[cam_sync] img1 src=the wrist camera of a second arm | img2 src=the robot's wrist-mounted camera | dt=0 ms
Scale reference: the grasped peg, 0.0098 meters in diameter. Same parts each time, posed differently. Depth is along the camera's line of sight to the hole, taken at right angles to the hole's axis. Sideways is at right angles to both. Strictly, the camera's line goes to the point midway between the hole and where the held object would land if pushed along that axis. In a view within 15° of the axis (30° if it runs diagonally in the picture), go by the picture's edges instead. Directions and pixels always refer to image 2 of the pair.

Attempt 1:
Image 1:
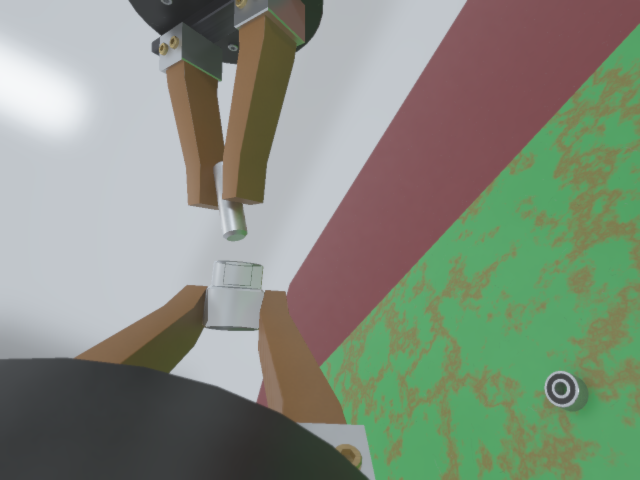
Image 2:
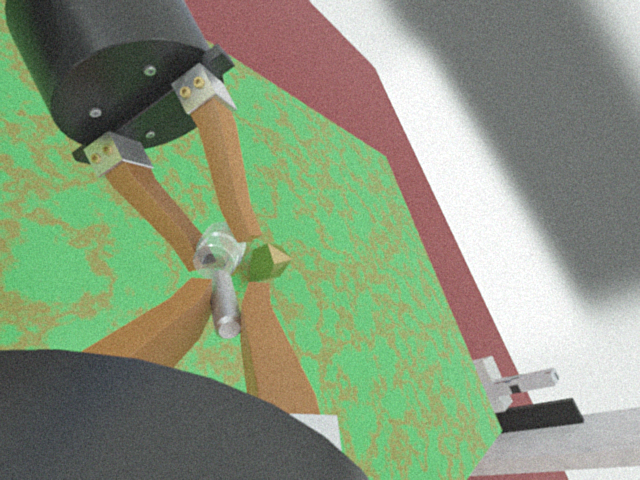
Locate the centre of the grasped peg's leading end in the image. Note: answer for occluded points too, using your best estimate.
[218, 278]

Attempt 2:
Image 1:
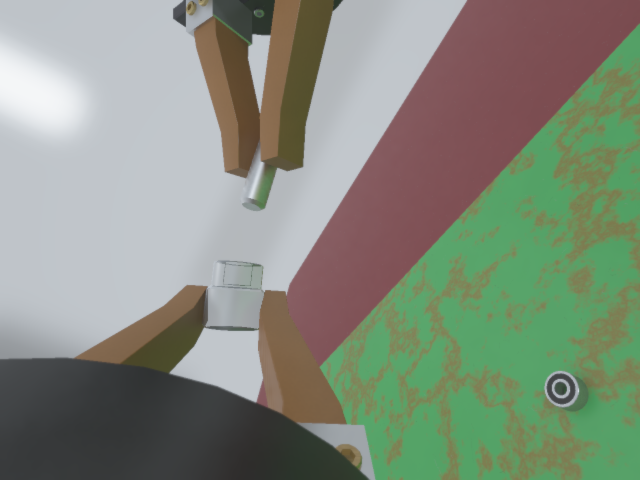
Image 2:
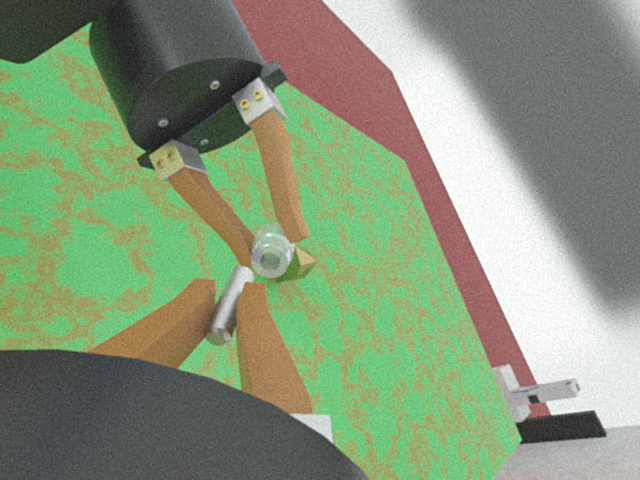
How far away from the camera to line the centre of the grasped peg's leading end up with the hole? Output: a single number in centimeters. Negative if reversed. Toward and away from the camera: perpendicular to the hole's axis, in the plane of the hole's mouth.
+0.3
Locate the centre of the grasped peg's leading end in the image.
[243, 272]

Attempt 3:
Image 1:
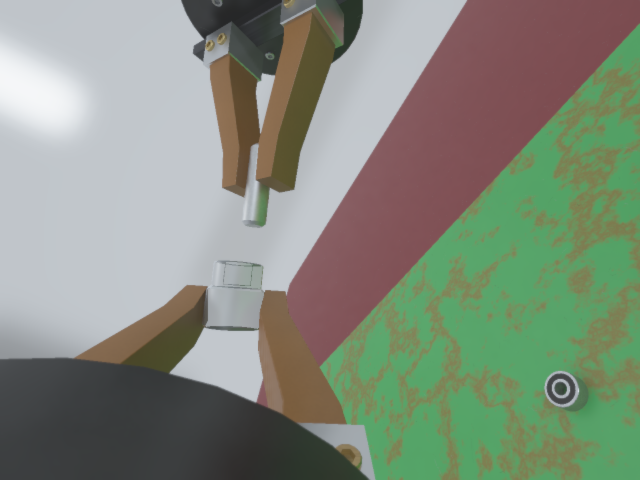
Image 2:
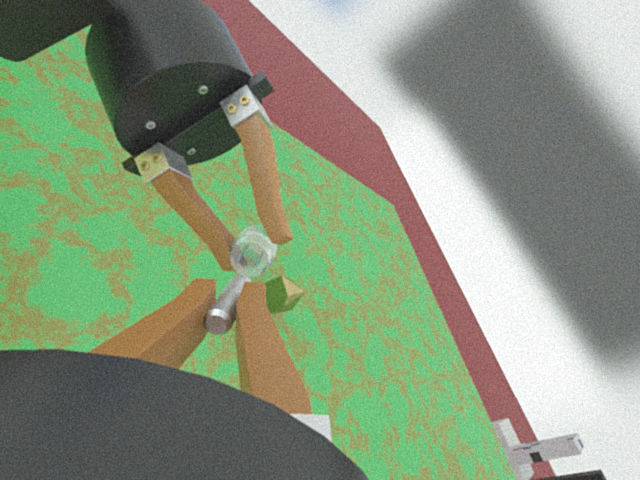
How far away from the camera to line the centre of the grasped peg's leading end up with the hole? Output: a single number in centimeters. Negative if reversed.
-0.5
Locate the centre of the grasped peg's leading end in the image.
[241, 283]

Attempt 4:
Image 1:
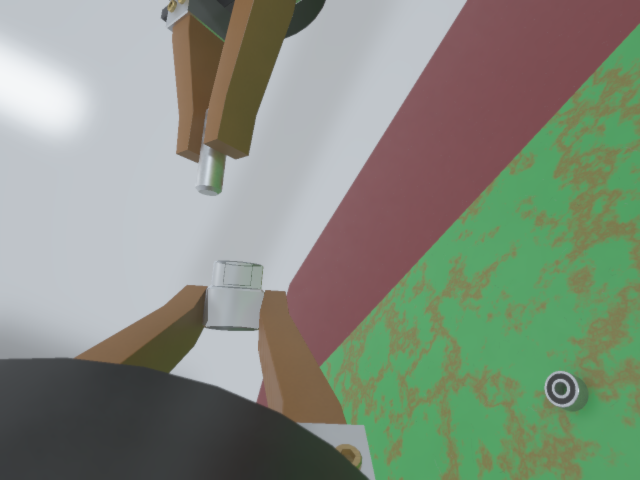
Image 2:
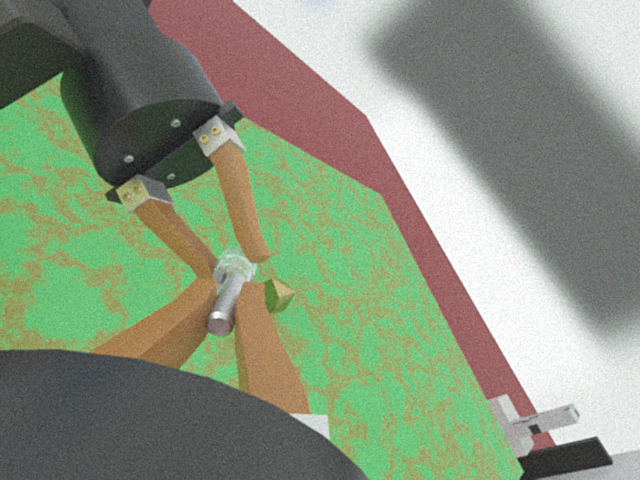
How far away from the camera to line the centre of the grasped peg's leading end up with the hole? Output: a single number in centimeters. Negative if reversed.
+1.4
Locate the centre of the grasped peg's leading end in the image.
[237, 282]

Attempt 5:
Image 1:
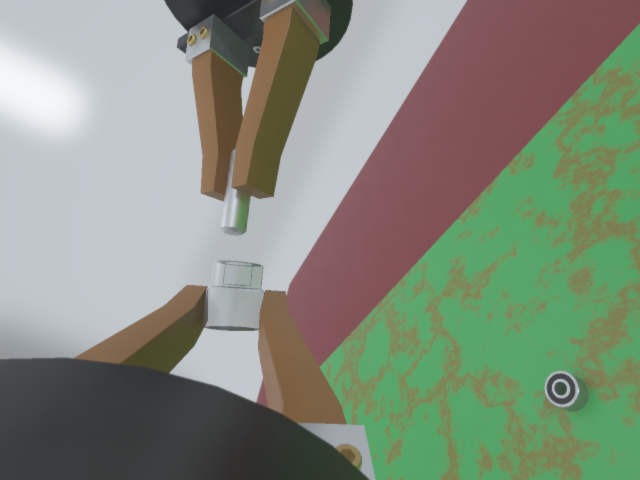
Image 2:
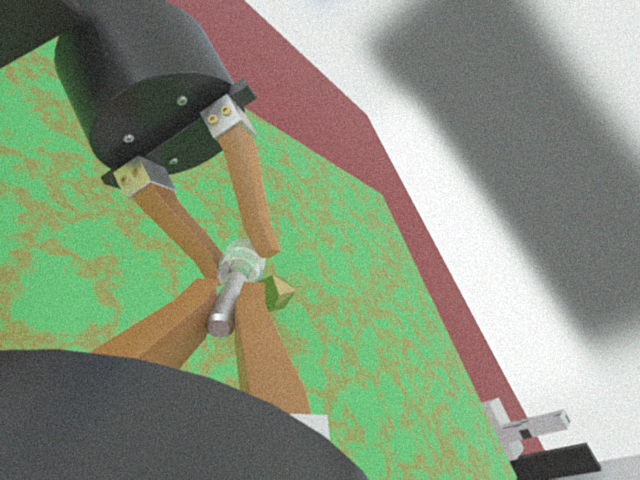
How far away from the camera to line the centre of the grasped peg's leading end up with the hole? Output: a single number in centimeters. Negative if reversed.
+0.4
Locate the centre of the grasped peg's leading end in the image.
[236, 280]

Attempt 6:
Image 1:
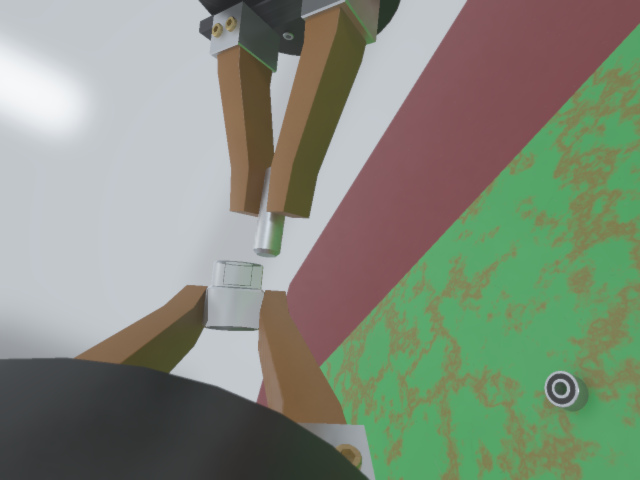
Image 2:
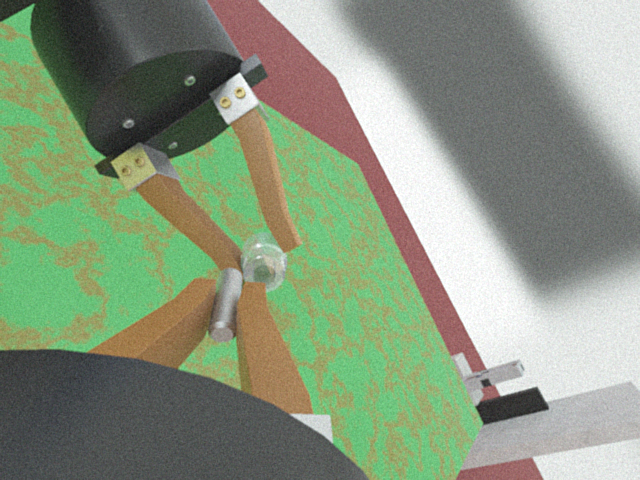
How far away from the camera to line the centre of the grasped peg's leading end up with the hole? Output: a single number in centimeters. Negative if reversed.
0.0
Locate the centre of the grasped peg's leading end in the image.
[230, 275]
